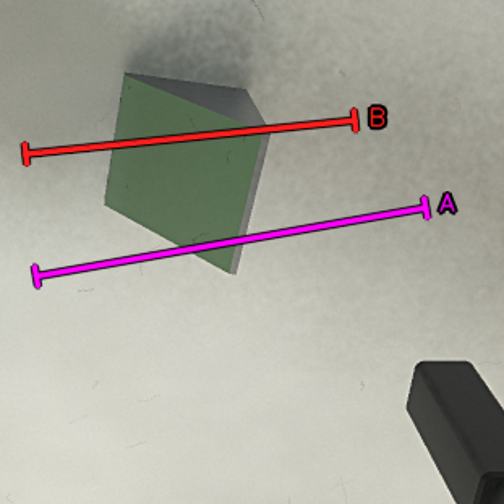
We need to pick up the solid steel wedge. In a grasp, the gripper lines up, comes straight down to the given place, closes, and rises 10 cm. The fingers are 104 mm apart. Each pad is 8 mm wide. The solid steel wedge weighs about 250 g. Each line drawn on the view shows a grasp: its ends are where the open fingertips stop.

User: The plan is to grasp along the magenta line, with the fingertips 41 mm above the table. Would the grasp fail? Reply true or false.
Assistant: true
